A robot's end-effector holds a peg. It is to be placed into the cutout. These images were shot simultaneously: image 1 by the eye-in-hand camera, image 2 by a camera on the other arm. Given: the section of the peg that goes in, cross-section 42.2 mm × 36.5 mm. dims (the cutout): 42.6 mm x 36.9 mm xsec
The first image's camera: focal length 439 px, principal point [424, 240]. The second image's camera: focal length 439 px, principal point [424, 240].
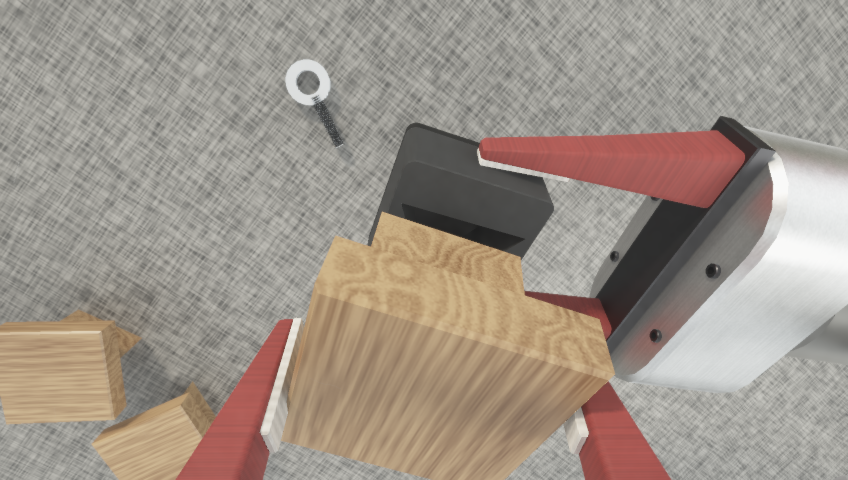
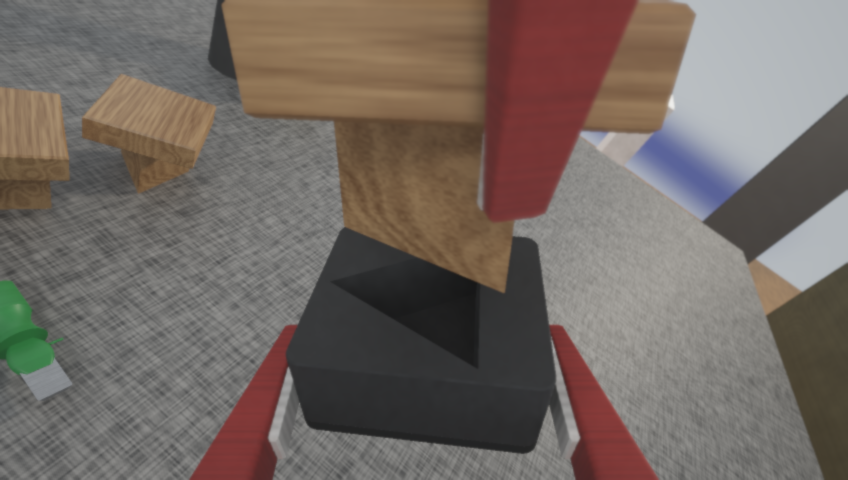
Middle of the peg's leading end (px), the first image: [438, 264]
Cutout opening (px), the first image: [451, 249]
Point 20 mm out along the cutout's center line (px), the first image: [454, 293]
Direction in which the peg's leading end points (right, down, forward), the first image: [0.10, -0.61, 0.79]
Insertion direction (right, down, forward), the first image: [0.00, -0.64, 0.77]
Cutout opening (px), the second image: [428, 289]
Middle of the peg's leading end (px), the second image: [446, 232]
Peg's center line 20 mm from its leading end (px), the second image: [450, 150]
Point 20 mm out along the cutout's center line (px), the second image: [429, 222]
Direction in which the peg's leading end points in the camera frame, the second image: [-0.01, 0.85, 0.53]
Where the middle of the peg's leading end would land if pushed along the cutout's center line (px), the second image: [444, 274]
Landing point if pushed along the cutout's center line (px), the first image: [437, 237]
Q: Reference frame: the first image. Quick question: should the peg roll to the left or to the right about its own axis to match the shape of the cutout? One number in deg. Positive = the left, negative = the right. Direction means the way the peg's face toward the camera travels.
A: -1
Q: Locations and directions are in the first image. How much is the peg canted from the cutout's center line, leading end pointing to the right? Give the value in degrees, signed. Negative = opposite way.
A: 5
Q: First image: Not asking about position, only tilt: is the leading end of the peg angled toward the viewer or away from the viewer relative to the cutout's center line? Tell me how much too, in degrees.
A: 2° away
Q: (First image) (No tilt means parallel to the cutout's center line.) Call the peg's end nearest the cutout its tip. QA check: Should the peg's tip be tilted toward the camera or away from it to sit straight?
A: The tip should be tilted 2° toward the camera.
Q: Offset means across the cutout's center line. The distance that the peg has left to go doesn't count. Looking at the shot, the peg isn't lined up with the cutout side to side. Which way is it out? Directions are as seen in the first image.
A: Left
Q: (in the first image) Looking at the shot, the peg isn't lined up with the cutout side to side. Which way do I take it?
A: Right
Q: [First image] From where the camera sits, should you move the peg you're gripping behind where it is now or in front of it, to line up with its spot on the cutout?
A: Behind
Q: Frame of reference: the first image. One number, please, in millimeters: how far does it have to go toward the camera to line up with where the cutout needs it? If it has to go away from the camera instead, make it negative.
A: -5.5 mm
